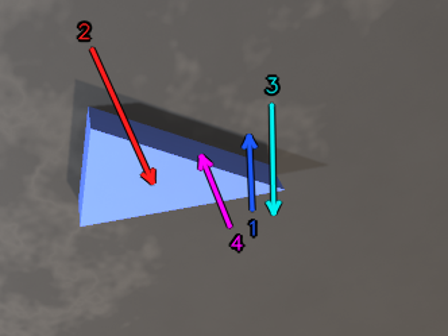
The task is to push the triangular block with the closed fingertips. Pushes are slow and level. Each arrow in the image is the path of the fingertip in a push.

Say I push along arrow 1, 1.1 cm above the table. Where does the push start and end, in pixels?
From [252, 209] to [249, 136]

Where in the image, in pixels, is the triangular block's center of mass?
[149, 171]

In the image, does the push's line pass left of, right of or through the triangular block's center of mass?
Right of it

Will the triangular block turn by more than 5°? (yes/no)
yes
